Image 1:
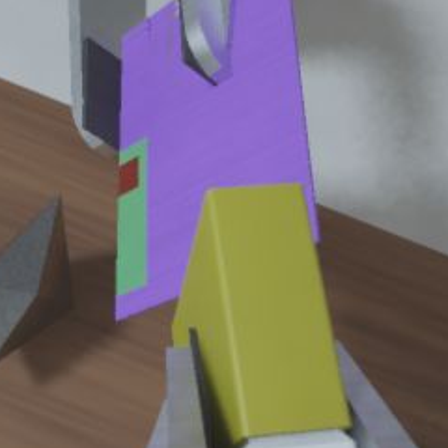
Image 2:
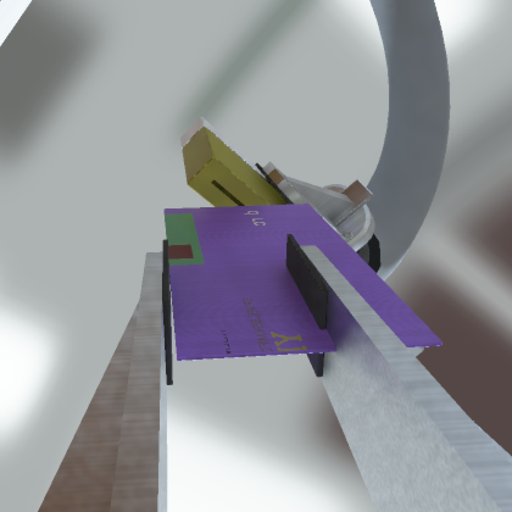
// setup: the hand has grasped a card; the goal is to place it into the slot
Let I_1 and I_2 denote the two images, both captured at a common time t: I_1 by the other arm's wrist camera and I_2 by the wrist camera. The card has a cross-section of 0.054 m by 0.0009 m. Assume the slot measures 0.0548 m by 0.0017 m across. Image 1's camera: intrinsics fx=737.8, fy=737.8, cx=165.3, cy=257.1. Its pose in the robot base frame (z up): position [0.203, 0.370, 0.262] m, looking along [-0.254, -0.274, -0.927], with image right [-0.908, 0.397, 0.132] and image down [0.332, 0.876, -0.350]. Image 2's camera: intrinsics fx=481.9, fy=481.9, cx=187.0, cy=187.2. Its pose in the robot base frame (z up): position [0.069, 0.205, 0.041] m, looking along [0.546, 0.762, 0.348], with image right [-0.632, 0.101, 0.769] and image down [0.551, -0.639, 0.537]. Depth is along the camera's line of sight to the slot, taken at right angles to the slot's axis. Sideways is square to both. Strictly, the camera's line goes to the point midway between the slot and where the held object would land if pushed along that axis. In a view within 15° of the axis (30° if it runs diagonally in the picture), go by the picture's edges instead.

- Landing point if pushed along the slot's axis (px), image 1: (208,295)
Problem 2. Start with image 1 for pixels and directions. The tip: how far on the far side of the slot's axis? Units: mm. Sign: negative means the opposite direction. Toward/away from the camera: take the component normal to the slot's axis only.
13.6
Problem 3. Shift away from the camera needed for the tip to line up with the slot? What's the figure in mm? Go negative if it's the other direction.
-13.6
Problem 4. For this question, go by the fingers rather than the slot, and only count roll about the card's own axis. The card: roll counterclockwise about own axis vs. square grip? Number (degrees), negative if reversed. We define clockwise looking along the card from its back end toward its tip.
-1
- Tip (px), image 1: (207,286)
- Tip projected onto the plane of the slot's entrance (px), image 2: (236,204)
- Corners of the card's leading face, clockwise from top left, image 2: (167,208), (305,203), (305,205), (167,210)
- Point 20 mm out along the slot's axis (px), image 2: (275,252)
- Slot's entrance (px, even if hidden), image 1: (223,269)
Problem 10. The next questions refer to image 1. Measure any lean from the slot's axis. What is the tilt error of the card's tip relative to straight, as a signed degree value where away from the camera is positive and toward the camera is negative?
-6°
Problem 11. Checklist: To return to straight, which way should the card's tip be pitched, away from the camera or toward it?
The tip should be pitched 6° away from the camera.
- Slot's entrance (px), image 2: (263,224)
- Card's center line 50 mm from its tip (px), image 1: (200,93)
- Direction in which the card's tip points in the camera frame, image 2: [-0.08, -0.30, 0.95]
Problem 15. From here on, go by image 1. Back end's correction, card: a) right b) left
b
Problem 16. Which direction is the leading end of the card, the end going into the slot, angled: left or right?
left
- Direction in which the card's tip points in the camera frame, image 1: [0.01, 0.89, -0.46]
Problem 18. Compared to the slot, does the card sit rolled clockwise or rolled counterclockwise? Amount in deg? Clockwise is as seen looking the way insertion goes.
Counterclockwise, 43°
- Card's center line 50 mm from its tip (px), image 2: (269,269)
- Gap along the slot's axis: 2.1 mm
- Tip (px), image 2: (237,207)
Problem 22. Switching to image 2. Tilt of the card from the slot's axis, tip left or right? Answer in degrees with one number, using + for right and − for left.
-4
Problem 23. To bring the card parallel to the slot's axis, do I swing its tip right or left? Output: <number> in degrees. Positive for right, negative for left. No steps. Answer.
4
